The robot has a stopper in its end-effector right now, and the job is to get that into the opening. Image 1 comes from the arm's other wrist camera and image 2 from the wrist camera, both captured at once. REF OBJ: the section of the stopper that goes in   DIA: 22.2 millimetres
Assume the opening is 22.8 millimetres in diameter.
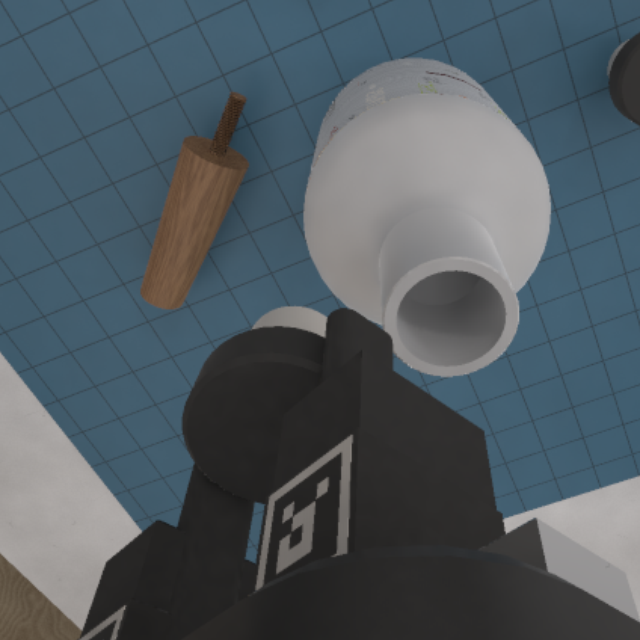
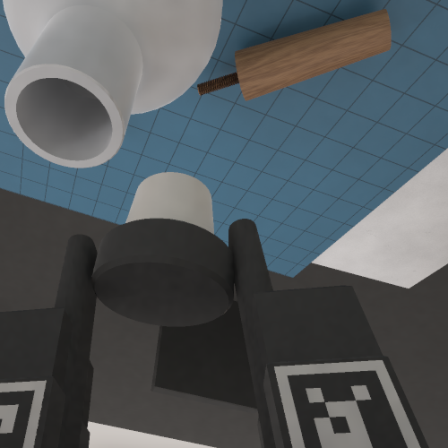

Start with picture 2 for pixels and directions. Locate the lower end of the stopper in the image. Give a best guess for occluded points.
[173, 199]
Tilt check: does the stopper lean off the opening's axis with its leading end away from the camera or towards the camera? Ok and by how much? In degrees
towards, 2°
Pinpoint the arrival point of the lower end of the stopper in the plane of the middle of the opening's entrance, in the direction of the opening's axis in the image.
[175, 187]
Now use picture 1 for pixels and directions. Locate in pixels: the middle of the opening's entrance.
[451, 320]
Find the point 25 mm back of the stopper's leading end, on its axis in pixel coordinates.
[278, 423]
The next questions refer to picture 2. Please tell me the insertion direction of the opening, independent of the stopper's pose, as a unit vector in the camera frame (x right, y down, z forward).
[0.14, -0.79, 0.60]
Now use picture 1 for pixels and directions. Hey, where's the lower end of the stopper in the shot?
[295, 348]
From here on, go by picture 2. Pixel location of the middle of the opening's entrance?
[64, 123]
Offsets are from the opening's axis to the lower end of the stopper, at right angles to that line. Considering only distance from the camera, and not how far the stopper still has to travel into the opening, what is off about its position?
It is too far from the camera
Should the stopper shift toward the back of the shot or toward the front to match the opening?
Toward the front
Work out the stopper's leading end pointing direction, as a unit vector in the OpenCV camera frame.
[0.13, -0.81, 0.57]
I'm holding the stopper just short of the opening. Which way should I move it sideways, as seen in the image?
Left.
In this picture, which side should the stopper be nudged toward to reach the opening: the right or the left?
It should be nudged toward the left.
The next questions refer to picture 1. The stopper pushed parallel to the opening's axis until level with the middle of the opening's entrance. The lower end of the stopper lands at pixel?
[297, 338]
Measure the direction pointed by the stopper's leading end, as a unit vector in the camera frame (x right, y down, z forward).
[0.01, -0.42, 0.91]
